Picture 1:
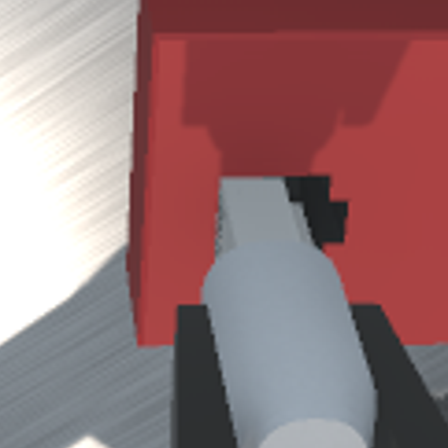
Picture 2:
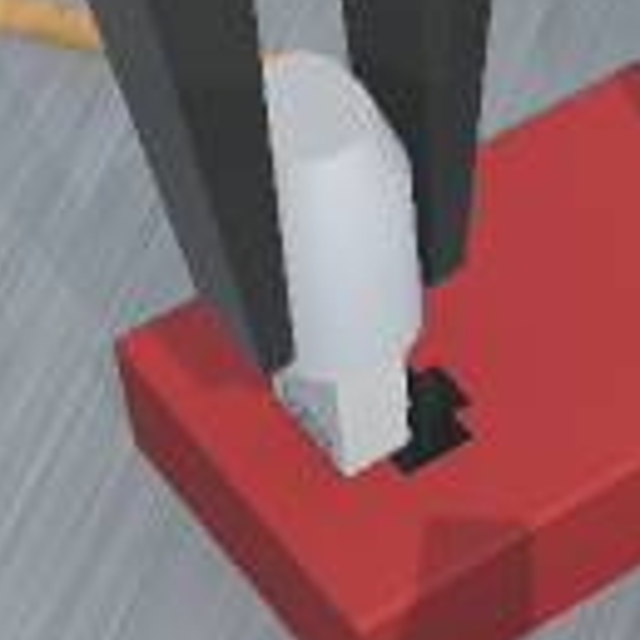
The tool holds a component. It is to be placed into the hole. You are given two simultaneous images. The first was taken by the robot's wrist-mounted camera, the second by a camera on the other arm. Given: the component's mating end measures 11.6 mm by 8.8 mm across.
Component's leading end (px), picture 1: (247, 221)
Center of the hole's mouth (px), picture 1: (292, 223)
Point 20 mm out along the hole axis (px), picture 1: (325, 336)
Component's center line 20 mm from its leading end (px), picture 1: (276, 335)
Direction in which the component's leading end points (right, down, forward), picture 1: [-0.01, -0.47, 0.88]
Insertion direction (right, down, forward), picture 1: [-0.01, -0.47, 0.88]
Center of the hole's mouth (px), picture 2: (400, 413)
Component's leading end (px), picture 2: (341, 420)
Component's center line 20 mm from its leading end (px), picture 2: (323, 271)
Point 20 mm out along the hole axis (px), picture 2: (386, 265)
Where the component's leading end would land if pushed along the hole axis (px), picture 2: (343, 431)
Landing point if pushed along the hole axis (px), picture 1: (245, 212)

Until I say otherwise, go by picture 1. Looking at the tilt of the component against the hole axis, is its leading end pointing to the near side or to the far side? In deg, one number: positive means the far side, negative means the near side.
0

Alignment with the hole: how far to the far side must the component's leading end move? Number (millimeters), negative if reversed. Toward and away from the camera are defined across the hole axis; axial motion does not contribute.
2.8

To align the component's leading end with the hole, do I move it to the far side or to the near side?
Far side

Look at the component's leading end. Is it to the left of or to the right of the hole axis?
Left

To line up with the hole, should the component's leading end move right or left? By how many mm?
Right, 4.7 mm

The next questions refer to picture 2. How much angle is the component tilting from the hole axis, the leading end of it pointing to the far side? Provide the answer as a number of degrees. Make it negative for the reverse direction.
0
